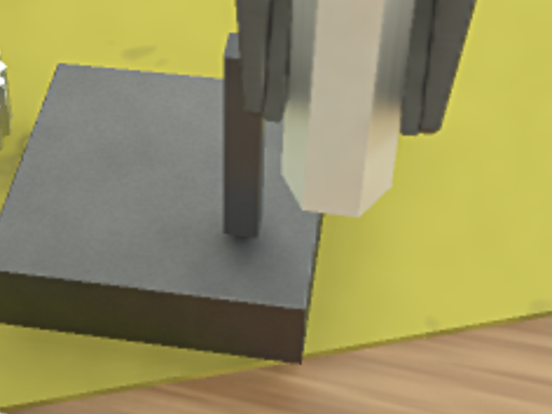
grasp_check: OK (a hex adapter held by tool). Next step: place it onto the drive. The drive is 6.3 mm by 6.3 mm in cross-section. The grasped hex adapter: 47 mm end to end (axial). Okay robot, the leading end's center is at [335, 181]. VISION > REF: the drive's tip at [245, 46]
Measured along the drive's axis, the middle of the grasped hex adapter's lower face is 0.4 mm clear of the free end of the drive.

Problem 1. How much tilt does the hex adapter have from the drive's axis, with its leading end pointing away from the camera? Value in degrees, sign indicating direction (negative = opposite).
1
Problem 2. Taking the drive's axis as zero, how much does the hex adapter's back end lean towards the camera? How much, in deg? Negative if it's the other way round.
1
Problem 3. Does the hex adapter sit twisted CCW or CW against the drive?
It sits twisted 29° CCW.
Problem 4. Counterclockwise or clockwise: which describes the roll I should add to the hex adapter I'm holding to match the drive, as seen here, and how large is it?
Clockwise, 29°.
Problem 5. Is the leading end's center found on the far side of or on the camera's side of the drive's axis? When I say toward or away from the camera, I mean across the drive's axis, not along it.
camera's side
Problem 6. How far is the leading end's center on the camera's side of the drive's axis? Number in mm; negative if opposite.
30.2
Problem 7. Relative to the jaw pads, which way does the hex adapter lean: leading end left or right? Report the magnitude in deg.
1° left
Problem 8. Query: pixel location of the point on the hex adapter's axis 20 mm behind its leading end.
[346, 74]
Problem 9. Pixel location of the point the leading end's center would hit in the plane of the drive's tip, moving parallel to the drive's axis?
[335, 183]
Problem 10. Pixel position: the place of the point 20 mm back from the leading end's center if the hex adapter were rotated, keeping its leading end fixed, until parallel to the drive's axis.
[344, 71]
